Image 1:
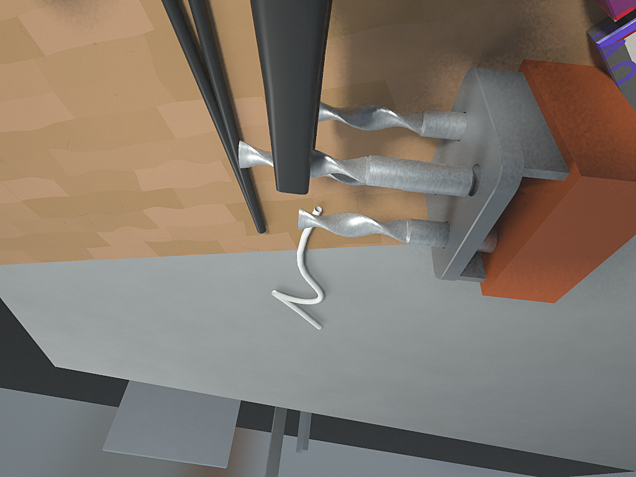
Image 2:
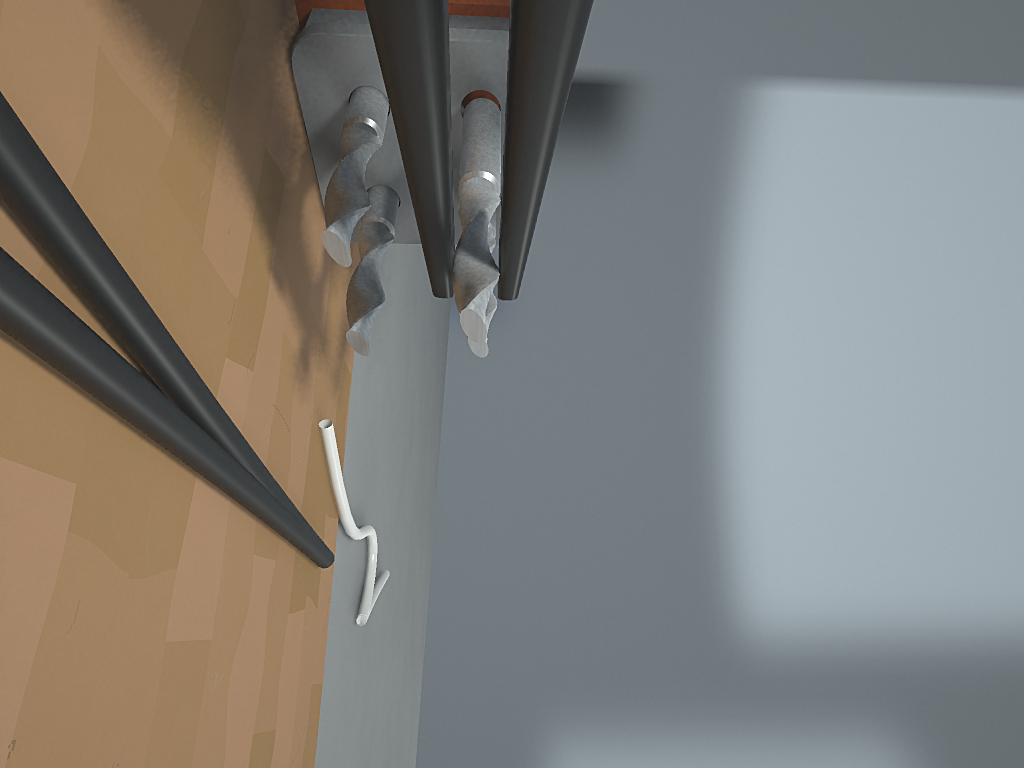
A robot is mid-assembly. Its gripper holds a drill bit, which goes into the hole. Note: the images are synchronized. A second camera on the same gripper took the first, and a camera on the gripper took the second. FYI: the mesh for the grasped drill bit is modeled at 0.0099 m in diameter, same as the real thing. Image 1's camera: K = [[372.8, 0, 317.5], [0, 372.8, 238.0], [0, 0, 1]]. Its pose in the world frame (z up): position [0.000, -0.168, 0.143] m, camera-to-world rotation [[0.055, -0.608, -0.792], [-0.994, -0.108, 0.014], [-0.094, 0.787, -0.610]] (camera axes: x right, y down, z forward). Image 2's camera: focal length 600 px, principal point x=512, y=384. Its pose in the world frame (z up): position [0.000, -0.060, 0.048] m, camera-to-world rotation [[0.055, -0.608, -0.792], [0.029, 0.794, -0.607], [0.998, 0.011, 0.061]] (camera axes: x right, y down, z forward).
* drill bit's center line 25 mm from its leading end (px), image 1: x=393, y=173
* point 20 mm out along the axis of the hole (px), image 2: x=480, y=152
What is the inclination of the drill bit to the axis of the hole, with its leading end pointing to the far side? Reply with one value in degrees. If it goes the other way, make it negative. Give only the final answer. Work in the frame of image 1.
-0.9
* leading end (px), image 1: x=469, y=182
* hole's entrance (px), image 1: x=473, y=180
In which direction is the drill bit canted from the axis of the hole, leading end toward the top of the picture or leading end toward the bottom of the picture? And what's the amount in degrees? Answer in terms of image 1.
0.8 degrees down
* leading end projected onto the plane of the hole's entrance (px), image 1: x=473, y=182
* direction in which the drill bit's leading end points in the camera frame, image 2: [-0.01, -0.79, 0.61]
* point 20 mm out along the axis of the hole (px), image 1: x=413, y=173
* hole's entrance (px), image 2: x=480, y=109
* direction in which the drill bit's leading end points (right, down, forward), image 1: [0.99, 0.12, -0.03]
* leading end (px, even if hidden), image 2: x=482, y=114
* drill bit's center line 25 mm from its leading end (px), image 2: x=480, y=168
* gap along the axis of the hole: 1.2 mm
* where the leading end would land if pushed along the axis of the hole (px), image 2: x=482, y=112
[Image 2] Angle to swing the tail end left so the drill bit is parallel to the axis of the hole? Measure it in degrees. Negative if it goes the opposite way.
-1.2
